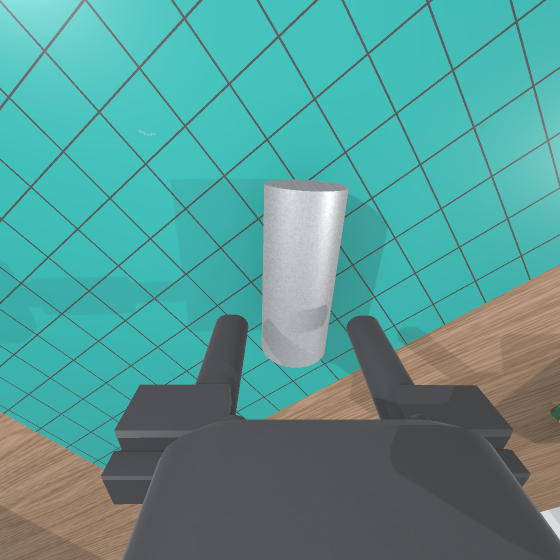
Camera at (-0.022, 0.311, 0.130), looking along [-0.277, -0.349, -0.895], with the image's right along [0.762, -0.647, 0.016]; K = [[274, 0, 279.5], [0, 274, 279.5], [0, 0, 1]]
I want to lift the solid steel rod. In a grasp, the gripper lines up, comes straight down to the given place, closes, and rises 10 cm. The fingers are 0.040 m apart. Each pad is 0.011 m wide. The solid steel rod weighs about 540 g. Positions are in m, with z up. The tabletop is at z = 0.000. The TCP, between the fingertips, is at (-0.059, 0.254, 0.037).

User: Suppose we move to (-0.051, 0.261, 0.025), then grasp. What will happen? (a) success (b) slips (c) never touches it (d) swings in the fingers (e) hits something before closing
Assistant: b
